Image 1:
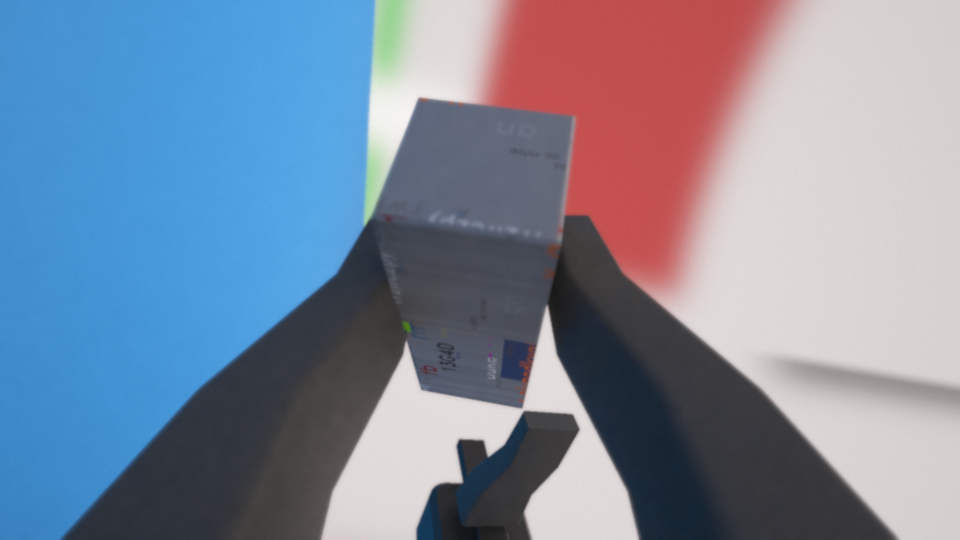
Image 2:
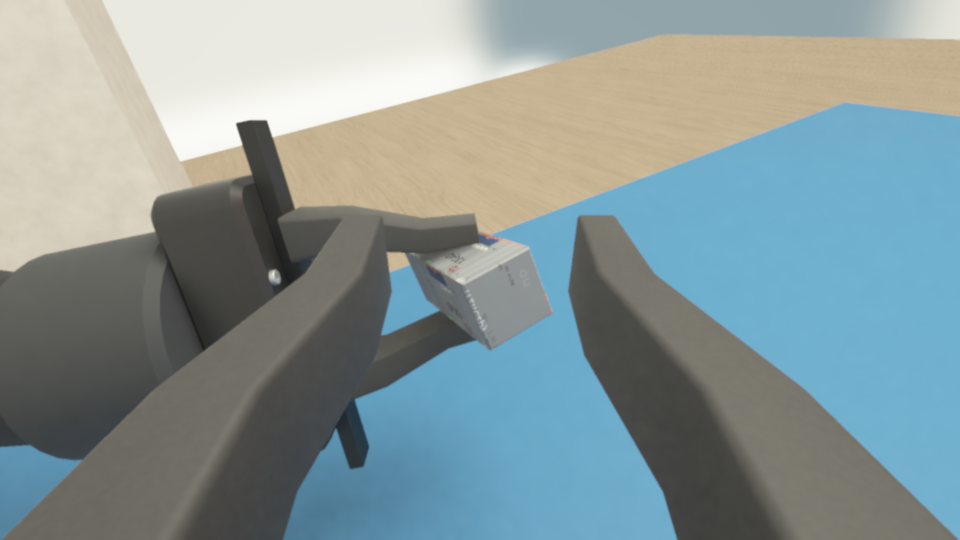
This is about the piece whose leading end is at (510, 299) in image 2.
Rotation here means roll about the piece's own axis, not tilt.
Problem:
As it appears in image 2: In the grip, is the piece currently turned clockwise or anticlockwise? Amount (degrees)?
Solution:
11 deg anticlockwise

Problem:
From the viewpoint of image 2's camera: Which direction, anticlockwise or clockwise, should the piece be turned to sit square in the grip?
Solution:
clockwise

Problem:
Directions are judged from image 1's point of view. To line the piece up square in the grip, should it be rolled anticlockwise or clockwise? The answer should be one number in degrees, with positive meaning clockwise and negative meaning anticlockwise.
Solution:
-11
